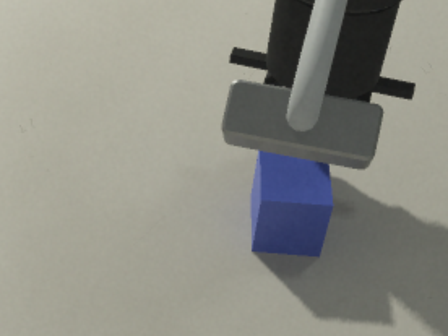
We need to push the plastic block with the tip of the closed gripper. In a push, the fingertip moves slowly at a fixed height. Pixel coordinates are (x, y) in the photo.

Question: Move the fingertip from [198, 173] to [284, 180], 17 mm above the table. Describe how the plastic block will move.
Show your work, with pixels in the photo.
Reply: In the photo, it goes mostly right.
The center of mass is at [289, 199]. Projected to the push's height, it's at [288, 203].
The push's line passes above the center of mass.
Pushing right, above the center of mass, turns it clockwise.
Answer: It slides, and turns clockwise by about 60° (seen from above).
